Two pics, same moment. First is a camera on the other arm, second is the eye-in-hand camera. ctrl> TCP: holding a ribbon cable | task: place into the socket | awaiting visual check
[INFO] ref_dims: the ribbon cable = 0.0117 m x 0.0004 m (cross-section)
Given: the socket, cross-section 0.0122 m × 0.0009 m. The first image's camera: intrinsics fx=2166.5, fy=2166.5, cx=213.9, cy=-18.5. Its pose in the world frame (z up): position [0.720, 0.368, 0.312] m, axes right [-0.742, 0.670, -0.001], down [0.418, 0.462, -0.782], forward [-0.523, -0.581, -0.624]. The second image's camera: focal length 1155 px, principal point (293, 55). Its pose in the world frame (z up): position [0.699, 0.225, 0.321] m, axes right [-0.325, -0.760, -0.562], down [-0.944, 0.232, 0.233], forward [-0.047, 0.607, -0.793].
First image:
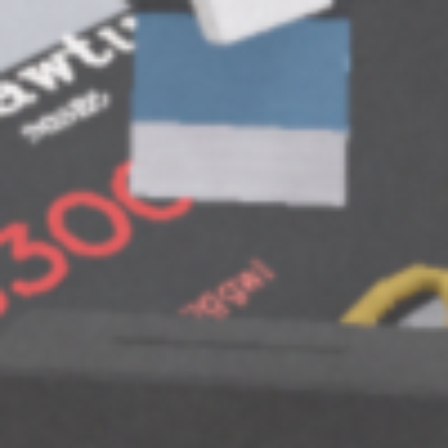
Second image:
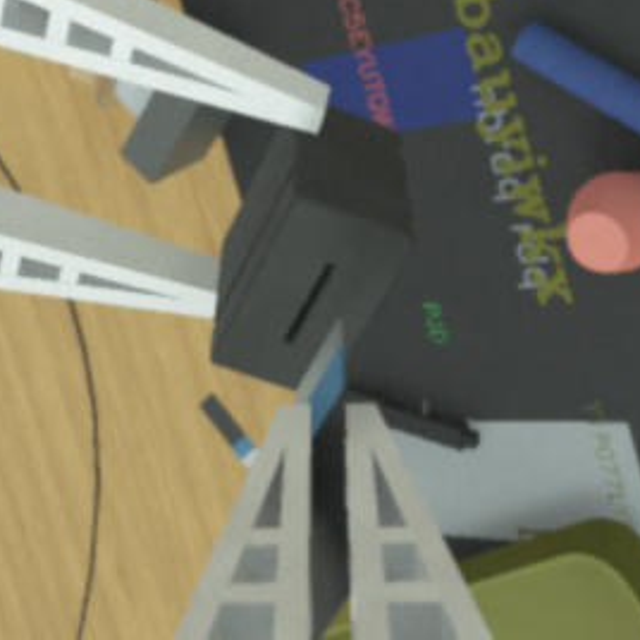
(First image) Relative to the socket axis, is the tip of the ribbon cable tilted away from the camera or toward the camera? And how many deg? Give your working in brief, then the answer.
If it were straight, the ribbon cable would be seen about 81° from end-on
It's seen about 82° from end-on
Its tail end leans 82 - 81 = 1° away from the camera, so its tip points toward the camera
=> 1° toward
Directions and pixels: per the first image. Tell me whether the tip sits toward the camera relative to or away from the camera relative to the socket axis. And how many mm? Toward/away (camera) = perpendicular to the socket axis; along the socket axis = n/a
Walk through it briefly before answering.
The first image: tip at (236, 199), socket at (227, 345)
The second image: tip at (317, 357), socket at (309, 304)
Let g be the gap along the axis, d the offset away from the first image's camera, and s the offset to the right in the first image
s ≈ 0.4 mm
In the first image it looks 7.8 mm out along the axis: 0.97 g + 0.22 d = 7.8
In the second image it looks 0.9 mm across the axis (right is positive): 0.96 d - 0.28 s = 0.9
Solving: g = 7.8 mm, d = 1.1 mm
=> 1.1 mm away
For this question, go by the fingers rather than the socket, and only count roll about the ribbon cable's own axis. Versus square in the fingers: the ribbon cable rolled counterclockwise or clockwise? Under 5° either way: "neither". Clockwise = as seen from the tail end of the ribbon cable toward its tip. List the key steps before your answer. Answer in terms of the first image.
Across its tip, its midline runs from (132, 194) to (342, 204)
Square in the fingers, that would run from (134, 201) to (336, 198)
So it's rolled about 24° clockwise
=> Clockwise
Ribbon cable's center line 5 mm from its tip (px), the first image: (239, 108)
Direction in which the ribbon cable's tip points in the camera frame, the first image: [-0.03, 1.00, 0.04]
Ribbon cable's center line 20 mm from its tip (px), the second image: (321, 513)
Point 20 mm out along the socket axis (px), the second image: (309, 440)
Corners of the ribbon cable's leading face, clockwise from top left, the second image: (337, 319), (341, 320), (298, 394), (294, 393)
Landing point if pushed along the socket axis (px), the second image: (317, 309)
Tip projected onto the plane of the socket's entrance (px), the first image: (234, 341)
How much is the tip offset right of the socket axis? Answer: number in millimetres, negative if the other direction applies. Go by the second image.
0.9
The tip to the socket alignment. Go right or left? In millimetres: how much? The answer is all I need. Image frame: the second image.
0.9 mm left
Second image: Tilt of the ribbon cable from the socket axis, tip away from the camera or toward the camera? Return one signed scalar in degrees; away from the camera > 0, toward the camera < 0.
-1
